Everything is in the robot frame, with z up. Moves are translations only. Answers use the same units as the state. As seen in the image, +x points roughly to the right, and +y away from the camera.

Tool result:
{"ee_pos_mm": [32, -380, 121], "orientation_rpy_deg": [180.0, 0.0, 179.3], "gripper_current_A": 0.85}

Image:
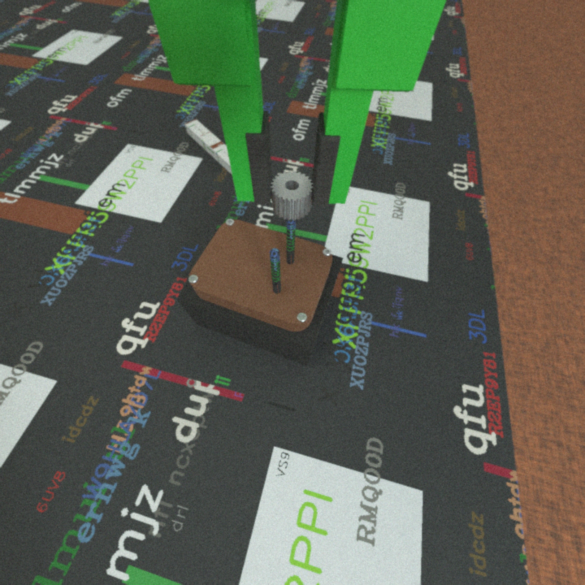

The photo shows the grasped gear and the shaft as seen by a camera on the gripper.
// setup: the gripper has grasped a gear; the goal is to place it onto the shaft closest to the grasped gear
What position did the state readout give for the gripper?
[32, -380, 121]

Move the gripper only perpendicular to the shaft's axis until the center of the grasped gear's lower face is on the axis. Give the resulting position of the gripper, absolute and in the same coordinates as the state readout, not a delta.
[32, -379, 121]

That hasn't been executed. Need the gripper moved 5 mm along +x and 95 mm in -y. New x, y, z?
[37, -475, 121]
